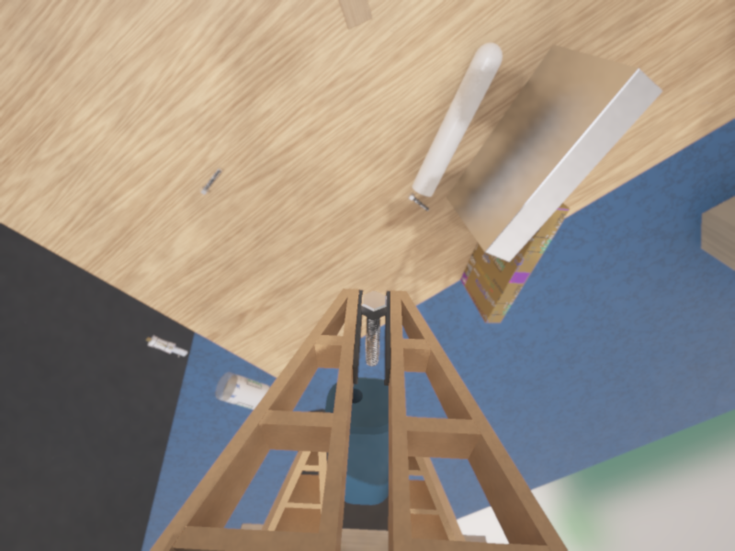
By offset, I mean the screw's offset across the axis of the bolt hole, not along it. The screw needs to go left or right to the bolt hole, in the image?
Left
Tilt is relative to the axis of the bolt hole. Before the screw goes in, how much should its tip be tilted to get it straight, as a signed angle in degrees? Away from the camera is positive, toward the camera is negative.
-2°
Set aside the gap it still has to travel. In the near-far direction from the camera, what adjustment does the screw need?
Move it nearer the camera.
